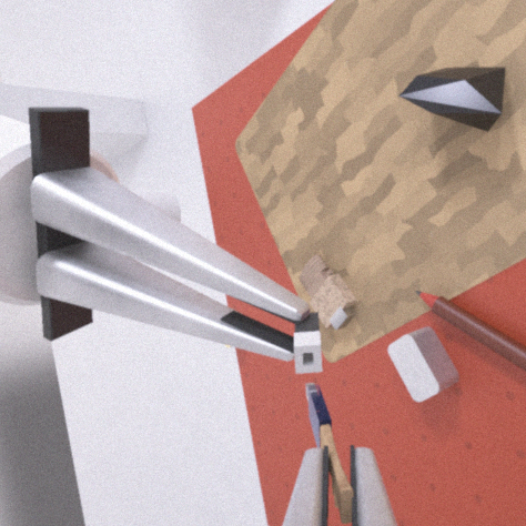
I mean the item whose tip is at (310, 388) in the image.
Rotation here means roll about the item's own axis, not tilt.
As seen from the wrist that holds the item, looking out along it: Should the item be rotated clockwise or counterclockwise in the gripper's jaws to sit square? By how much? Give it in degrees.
1° clockwise
